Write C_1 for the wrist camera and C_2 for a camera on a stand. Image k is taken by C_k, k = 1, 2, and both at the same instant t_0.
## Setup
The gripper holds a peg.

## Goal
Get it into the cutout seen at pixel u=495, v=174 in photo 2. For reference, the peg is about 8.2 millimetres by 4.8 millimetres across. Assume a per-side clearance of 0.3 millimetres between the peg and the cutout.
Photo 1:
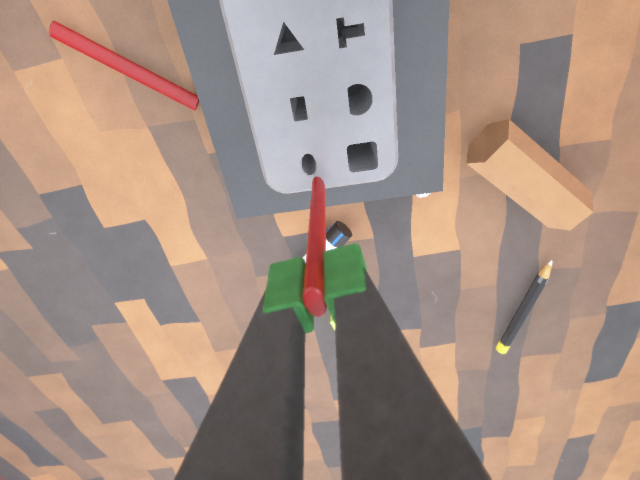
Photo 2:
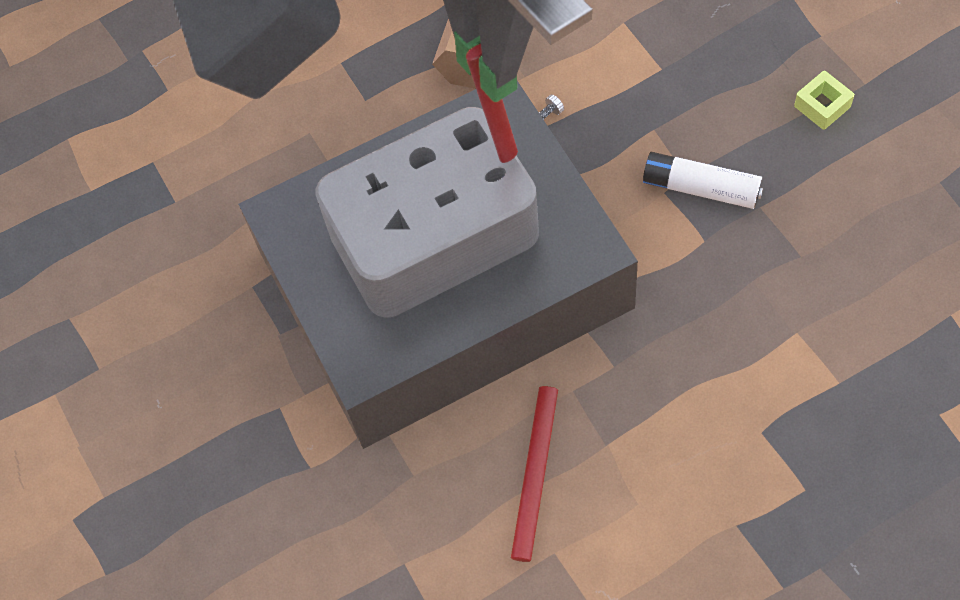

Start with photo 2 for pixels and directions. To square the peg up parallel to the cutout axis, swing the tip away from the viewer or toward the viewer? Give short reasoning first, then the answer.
Tip at (508, 156)
50 mm back along its center line: (487, 88)
If it were straight, that would be at (501, 81)
The difference has a component of 4.7 px toward the viewer
At about 2.34 px/mm, that's 4.7 / 2.34 = 2.0 mm
Its rear end leans asin(2.0 / 50) = 2° that way, so its tip points away from the viewer
=> toward
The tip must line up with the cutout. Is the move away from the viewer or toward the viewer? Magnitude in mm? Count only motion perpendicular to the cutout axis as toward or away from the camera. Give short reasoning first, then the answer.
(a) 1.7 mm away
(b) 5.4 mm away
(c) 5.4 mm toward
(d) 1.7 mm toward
Photo 2: tip at (508, 156), cutout at (495, 174)
Photo 1: tip at (318, 185), cutout at (308, 165)
Let g be the gap along the axis, d the offset away from photo 2's camera, and s the offset to the right in photo 2
s ≈ 6.0 mm
In photo 2 it looks 6.3 mm out along the axis: 0.52 g + 0.85 d - 0.01 s = 6.3
In photo 1 it looks 4.2 mm across the axis (right is positive): 0.98 d - 0.19 s = 4.2
Solving: g = 3.3 mm, d = 5.4 mm
=> c
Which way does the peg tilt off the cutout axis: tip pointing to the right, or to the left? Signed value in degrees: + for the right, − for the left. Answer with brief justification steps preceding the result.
Tip at (508, 156)
50 mm back along its center line: (487, 88)
If it were straight, that would be at (501, 81)
The difference has a component of 14.4 px to the left
At about 2.82 px/mm, that's 14.4 / 2.82 = 5.1 mm
Its rear end leans asin(5.1 / 50) = 6° that way, so its tip points to the right
=> 6
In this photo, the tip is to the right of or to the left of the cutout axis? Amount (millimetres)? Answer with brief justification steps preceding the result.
Tip at (508, 156), cutout at (495, 174)
Gap along the axis ≈ 3.4 mm
Pushed straight in, it lands at (509, 160)
Its miss has a component of 15.5 px to the right
Scale that way ≈ 2.58 px/mm
Offset = 15.5 / 2.58 = 6.0 mm
=> right, 6.0 mm
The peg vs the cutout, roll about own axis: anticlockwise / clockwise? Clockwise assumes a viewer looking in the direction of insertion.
anticlockwise
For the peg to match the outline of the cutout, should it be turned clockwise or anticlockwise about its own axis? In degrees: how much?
clockwise, 8 degrees
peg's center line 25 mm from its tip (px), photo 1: (317, 212)
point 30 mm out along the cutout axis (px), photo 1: (307, 202)
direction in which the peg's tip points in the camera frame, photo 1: [0.01, -0.47, 0.88]
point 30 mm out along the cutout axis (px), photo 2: (490, 132)
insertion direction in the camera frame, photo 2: [0.07, 0.44, 0.90]
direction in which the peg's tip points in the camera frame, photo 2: [0.17, 0.39, 0.91]
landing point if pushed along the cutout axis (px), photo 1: (318, 182)
